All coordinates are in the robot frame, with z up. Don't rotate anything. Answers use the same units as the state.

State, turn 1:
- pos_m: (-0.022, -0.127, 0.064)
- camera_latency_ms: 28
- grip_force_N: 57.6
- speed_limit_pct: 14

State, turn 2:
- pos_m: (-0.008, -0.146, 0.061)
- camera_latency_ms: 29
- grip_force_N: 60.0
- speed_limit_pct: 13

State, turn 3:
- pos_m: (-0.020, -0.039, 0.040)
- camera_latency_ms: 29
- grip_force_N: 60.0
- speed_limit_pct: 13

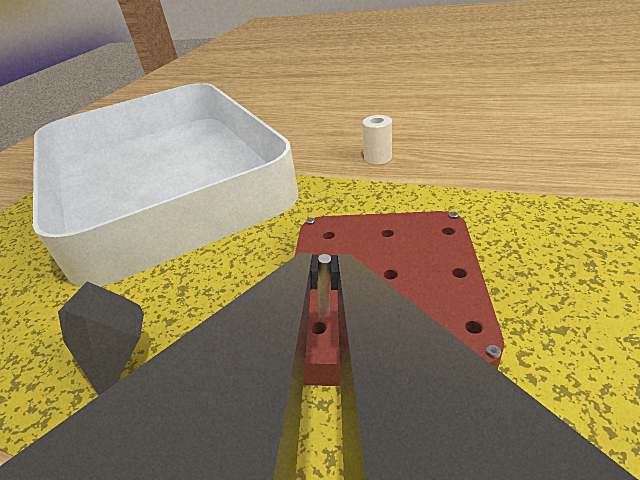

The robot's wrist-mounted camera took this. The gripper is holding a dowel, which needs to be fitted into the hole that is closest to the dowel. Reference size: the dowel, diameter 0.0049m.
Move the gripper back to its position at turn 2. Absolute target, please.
(-0.008, -0.146, 0.061)
